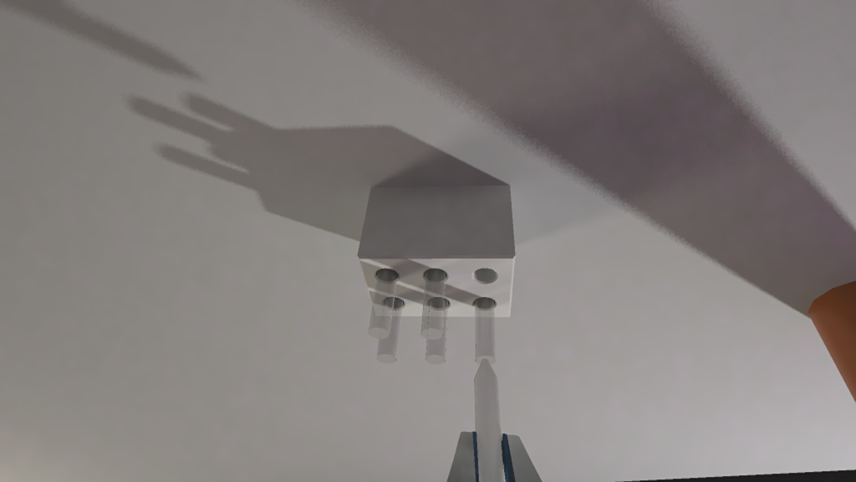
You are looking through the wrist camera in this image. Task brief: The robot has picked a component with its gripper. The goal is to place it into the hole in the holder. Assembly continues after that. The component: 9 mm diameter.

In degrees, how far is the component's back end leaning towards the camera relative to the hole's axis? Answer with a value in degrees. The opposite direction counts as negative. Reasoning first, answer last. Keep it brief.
Tip at [484, 359]
30 mm back along its center line: [488, 439]
If it were straight, that would be at [486, 438]
The difference has a component of 1.1 px further from the camera
At about 1.03 px/mm, that's 1.1 / 1.03 = 1.1 mm
Its back end leans asin(1.1 / 30) = 2° that way, so its tip points nearer to the camera
Answer: -2

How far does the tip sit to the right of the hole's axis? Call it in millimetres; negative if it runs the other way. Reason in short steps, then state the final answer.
Tip at [484, 359], hole at [484, 276]
Gap along the axis ≈ 41.1 mm
Pushed straight in, it lands at [483, 275]
Its miss has a component of 1.5 px to the left
Scale that way ≈ 2.27 px/mm
Offset = 1.5 / 2.27 = 0.7 mm
Answer: -0.7

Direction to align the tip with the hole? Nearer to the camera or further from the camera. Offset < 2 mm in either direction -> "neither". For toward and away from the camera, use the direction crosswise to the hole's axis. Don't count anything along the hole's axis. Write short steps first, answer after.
Tip at [484, 359], hole at [484, 276]
Gap along the axis ≈ 41.1 mm
Pushed straight in, it lands at [483, 275]
Its miss has a component of 1.0 px nearer to the camera
Scale that way ≈ 1.37 px/mm
Offset = 1.0 / 1.37 = 0.7 mm
Answer: neither
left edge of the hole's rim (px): [473, 276]
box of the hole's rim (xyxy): [473, 269, 496, 282]
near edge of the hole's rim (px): [484, 269]
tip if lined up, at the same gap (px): [486, 360]
